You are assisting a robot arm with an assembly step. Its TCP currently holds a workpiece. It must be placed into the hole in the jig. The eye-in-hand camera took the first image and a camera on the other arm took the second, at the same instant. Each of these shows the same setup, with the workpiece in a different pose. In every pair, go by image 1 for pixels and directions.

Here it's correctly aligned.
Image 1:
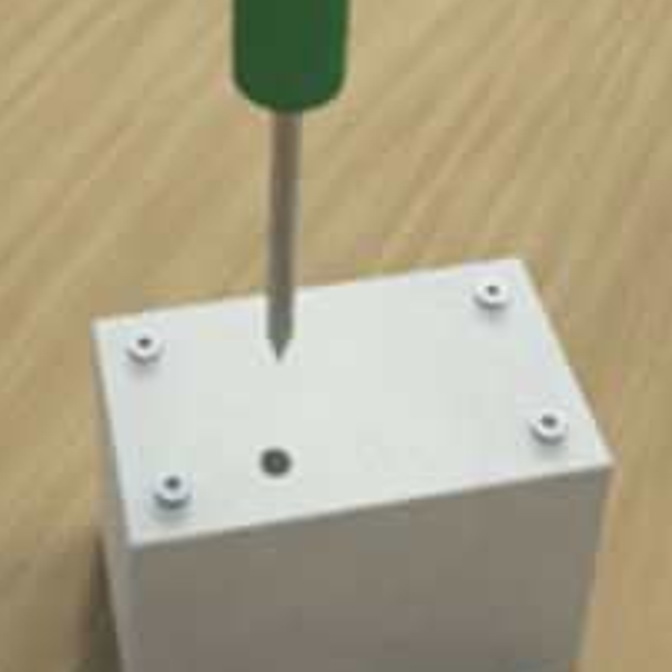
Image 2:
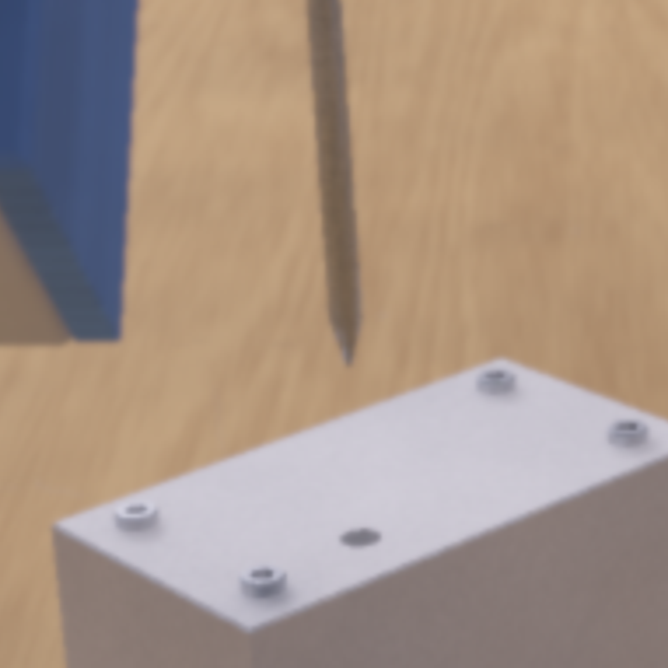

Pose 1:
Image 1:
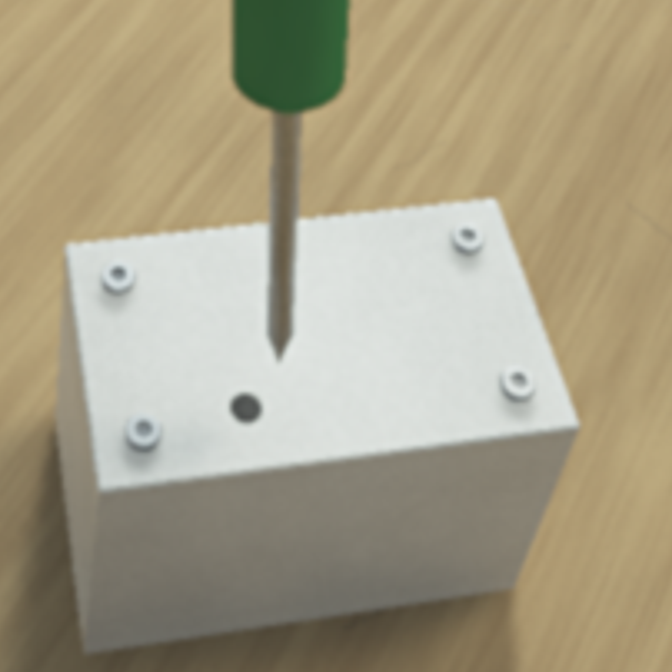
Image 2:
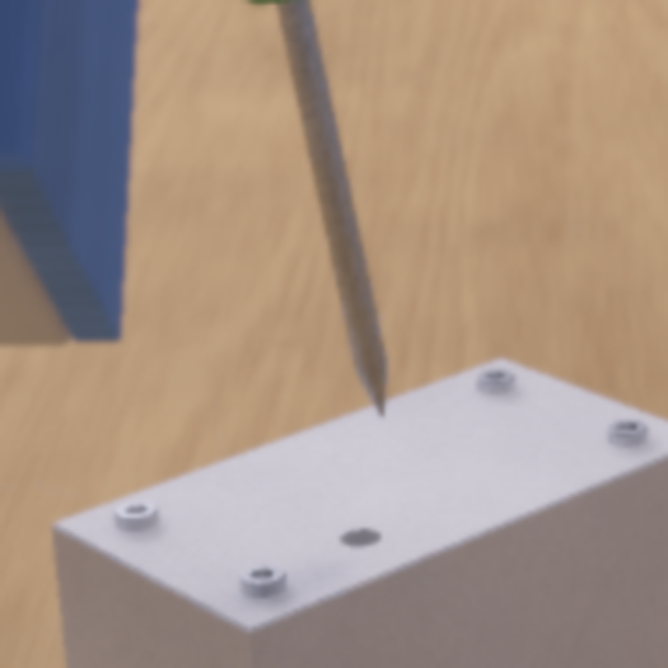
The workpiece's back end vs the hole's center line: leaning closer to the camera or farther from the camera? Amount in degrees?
farther, 8 degrees
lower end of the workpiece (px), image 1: (278, 361)
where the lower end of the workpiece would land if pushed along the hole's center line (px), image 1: (267, 418)

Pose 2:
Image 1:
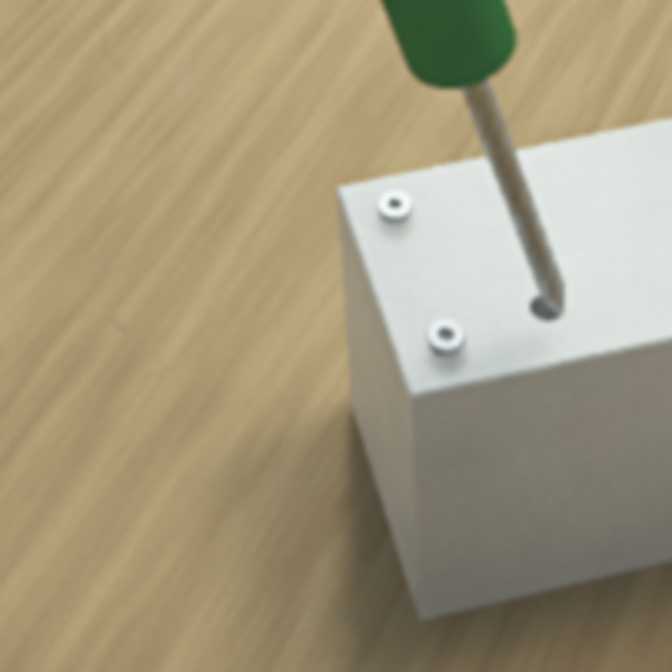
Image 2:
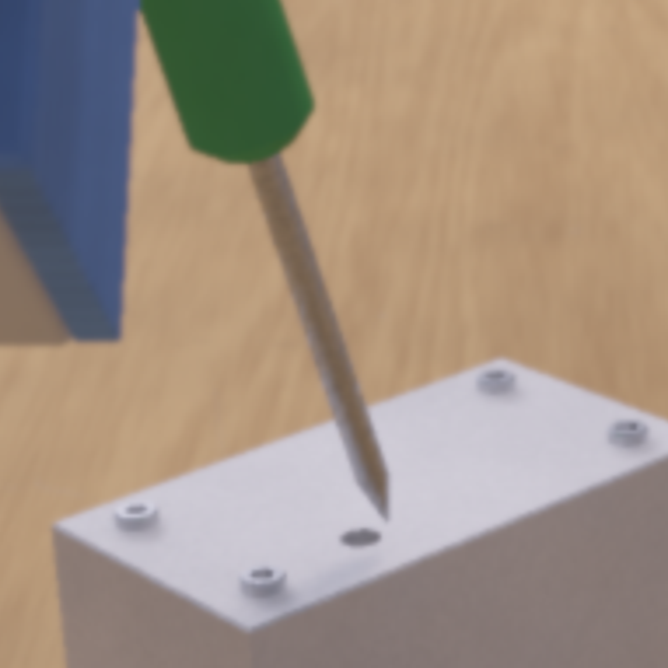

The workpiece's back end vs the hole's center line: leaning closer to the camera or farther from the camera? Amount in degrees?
closer, 4 degrees
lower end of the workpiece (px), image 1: (562, 315)
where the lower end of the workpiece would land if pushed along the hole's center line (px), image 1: (562, 332)

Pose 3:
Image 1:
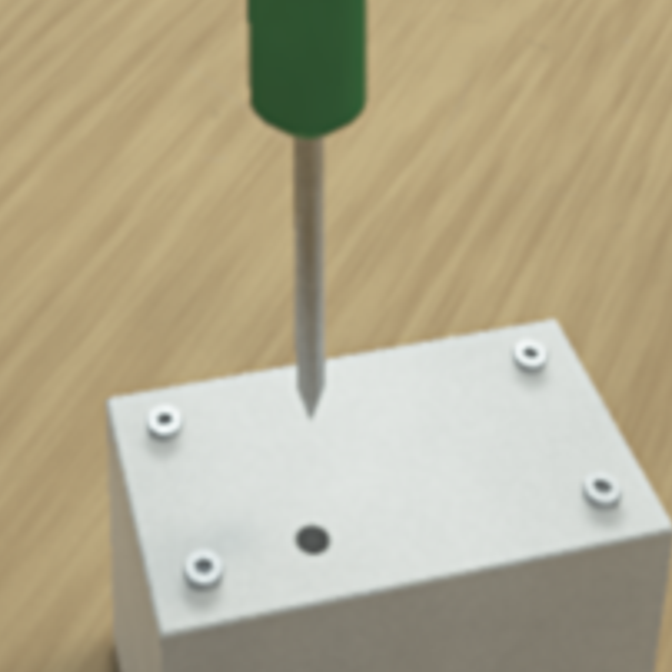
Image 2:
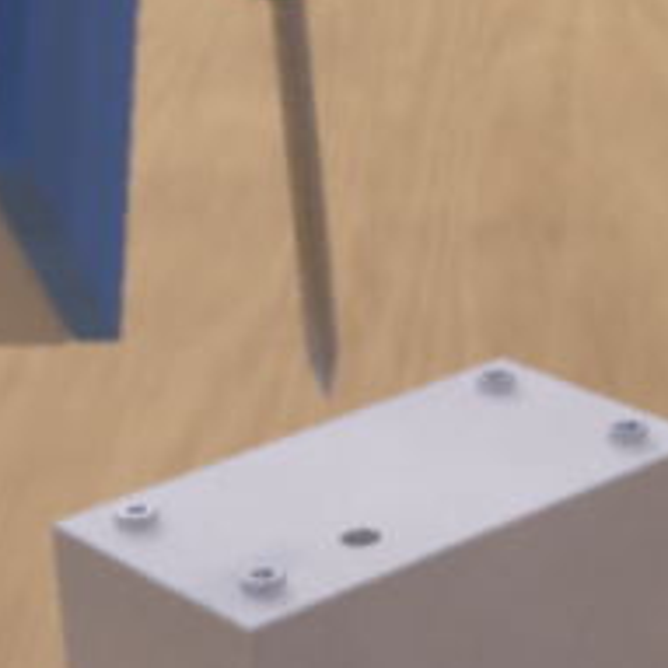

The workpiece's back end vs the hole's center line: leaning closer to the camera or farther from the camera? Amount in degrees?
0 degrees
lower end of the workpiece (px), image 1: (310, 419)
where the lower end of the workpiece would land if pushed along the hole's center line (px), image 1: (308, 502)

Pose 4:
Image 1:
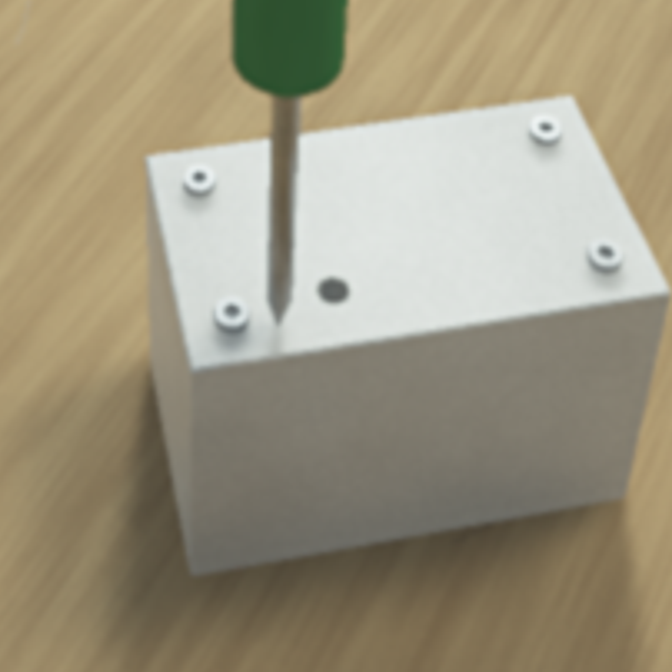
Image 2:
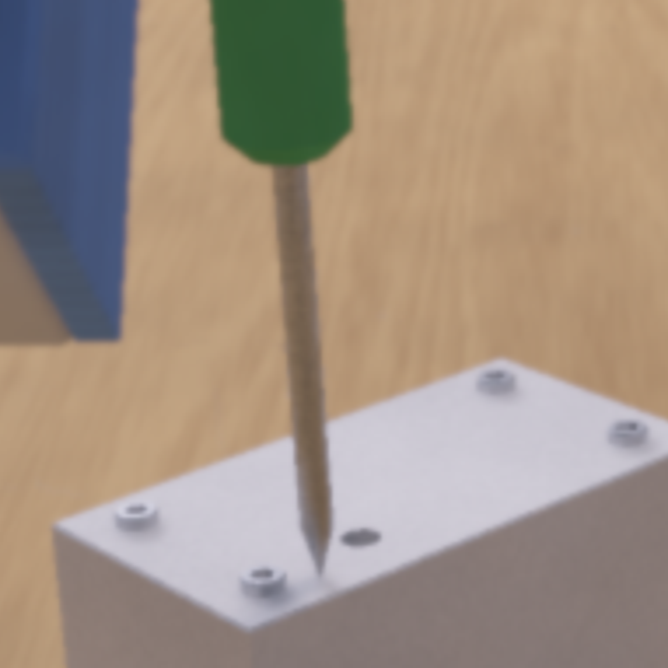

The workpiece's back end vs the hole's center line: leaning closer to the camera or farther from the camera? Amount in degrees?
0 degrees
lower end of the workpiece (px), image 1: (278, 324)
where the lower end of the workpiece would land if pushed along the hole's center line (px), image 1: (278, 325)
